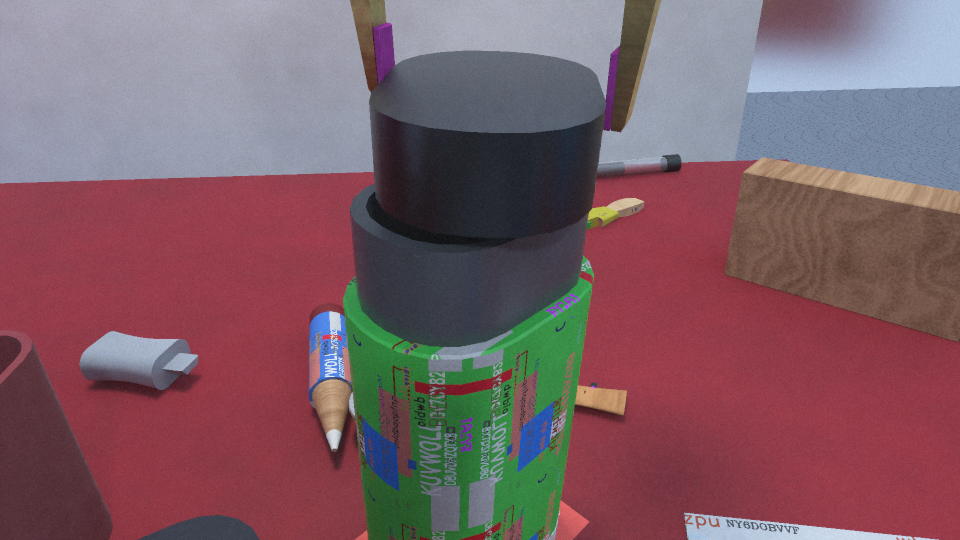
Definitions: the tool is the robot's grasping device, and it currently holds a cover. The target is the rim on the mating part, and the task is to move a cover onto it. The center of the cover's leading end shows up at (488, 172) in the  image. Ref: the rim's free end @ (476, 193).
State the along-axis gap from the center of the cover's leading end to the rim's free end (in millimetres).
4

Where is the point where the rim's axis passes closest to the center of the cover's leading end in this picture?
(476, 176)

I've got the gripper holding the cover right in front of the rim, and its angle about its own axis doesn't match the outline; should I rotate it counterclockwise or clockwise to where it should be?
Rotate it 39° clockwise.

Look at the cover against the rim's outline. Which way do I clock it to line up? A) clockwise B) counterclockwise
A

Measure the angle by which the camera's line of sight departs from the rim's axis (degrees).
66

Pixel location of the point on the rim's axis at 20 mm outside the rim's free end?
(478, 105)

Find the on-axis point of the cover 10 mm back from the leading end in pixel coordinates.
(489, 129)

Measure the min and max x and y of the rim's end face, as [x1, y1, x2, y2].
[350, 151, 590, 252]

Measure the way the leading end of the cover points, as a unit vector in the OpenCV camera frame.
[-0.03, 0.85, 0.52]

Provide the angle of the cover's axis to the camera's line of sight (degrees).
68

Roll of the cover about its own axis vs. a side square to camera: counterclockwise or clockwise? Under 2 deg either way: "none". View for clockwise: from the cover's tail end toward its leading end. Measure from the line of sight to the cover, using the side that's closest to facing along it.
clockwise

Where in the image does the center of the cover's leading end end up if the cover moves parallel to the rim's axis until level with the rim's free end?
(487, 189)

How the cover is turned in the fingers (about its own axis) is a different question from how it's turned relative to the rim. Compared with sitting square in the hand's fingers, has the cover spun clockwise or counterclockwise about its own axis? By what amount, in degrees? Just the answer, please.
20 deg counterclockwise

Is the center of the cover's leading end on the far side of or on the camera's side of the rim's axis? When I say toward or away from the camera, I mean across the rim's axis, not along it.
far side

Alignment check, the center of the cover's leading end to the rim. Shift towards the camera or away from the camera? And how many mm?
3 mm towards

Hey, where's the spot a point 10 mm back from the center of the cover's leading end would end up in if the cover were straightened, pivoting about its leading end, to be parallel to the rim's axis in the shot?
(489, 129)

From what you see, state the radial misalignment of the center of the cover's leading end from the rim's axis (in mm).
4
